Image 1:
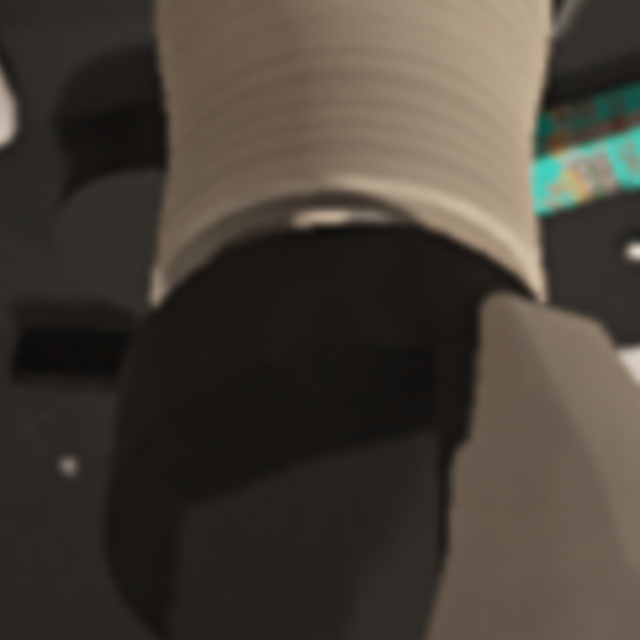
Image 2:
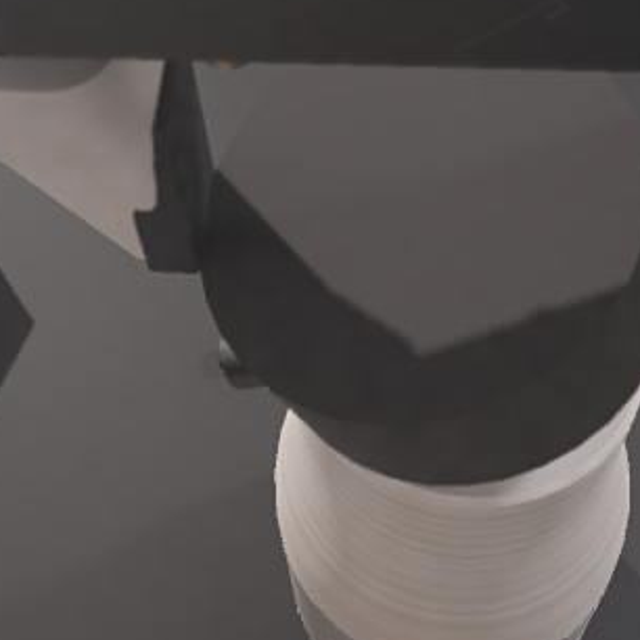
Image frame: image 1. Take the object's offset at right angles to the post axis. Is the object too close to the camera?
Yes.

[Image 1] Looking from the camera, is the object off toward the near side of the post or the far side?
Near side

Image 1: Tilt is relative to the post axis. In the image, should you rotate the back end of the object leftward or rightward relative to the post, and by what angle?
Leftward, 4°

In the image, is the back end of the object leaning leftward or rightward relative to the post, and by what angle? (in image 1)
Rightward, 4°

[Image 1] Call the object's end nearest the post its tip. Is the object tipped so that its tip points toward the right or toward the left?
Its tip points toward the left.

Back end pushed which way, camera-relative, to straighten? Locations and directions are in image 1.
Away from the camera.

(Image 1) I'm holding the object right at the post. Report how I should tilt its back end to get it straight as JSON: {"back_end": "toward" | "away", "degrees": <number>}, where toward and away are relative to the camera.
{"back_end": "away", "degrees": 17}

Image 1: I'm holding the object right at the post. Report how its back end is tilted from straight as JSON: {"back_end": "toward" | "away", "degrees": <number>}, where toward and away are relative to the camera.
{"back_end": "toward", "degrees": 17}
